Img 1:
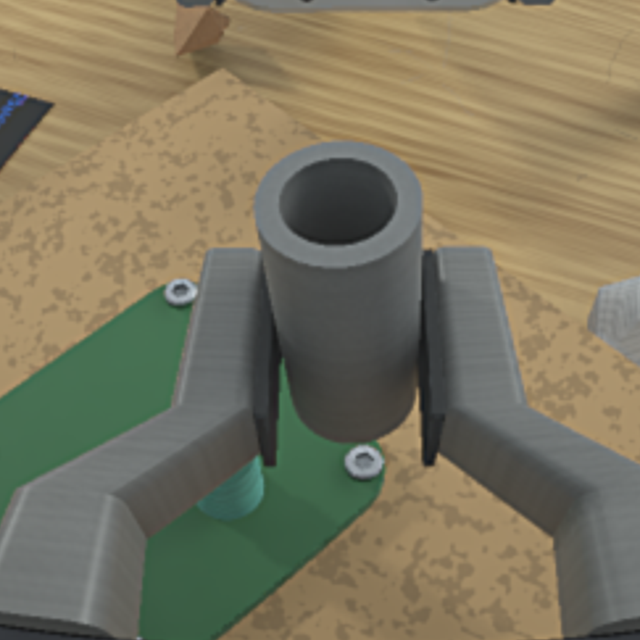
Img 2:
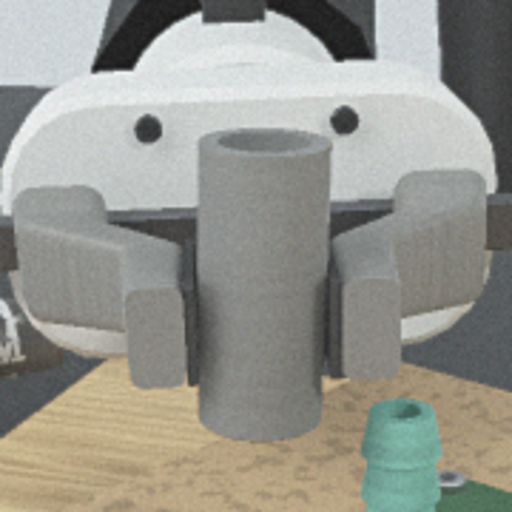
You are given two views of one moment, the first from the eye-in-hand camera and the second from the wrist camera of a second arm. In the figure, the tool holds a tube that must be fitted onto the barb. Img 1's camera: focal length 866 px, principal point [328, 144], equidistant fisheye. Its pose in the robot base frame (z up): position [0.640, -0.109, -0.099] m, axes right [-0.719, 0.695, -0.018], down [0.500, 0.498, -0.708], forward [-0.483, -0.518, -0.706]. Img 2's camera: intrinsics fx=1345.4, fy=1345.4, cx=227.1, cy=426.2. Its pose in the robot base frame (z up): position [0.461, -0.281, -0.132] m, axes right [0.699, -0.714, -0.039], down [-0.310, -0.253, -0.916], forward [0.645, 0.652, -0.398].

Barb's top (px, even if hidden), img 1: [205, 412]
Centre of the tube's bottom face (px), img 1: [353, 388]
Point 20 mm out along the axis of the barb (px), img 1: [184, 340]
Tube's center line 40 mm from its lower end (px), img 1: [338, 208]
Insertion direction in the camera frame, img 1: [0.02, 0.71, 0.71]
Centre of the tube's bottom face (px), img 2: [259, 416]
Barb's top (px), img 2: [401, 410]
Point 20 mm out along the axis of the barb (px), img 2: [403, 285]
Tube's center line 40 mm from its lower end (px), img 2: [264, 151]
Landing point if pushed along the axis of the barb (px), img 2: [259, 425]
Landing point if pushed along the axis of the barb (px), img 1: [353, 393]

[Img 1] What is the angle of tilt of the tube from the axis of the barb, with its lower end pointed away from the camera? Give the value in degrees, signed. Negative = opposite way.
-1

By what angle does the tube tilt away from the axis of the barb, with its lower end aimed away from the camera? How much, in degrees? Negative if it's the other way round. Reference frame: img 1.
-1

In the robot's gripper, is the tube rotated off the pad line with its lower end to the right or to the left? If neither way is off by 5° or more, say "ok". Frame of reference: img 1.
ok
